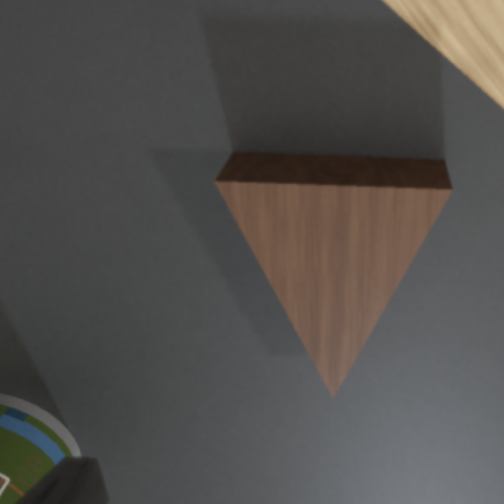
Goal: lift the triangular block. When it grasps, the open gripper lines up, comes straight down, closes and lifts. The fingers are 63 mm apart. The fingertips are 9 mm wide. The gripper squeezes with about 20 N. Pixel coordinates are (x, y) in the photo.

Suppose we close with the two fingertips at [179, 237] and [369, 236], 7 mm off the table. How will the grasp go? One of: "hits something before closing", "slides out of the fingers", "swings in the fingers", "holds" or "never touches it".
hits something before closing
